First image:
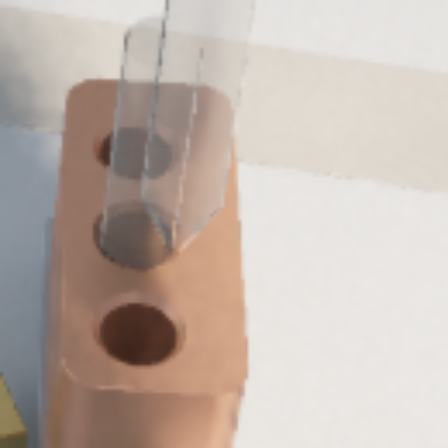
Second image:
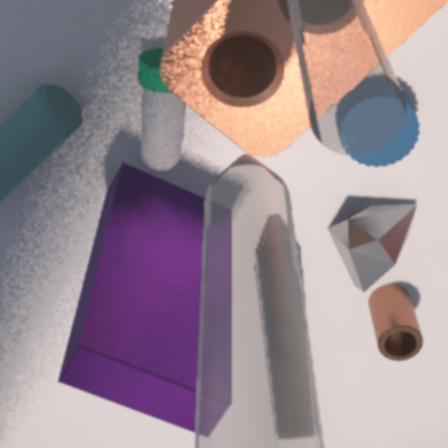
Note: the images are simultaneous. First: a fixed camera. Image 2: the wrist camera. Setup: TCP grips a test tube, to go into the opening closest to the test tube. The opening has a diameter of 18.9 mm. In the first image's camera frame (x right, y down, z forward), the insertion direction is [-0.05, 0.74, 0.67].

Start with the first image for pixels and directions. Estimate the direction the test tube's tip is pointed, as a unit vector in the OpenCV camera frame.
[-0.05, 0.76, 0.65]

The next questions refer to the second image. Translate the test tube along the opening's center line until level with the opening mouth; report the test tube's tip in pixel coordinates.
(243, 92)

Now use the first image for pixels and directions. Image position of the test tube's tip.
(175, 243)

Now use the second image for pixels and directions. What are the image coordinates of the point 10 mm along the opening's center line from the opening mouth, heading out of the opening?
(243, 86)

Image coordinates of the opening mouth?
(242, 70)

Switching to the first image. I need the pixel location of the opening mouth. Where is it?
(139, 328)

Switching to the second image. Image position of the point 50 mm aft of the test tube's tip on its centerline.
(252, 309)

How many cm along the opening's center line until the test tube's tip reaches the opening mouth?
3.68 cm

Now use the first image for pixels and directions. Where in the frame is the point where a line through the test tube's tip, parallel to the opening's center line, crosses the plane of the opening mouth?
(159, 345)

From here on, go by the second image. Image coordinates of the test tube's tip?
(246, 162)

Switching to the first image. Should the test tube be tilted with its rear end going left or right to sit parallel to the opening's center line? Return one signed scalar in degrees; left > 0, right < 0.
0

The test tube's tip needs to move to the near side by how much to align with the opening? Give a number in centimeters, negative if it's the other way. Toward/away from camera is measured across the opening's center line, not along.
-0.40

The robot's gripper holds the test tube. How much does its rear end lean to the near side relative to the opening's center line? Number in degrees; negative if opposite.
-1

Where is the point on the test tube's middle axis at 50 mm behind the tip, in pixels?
(198, 84)
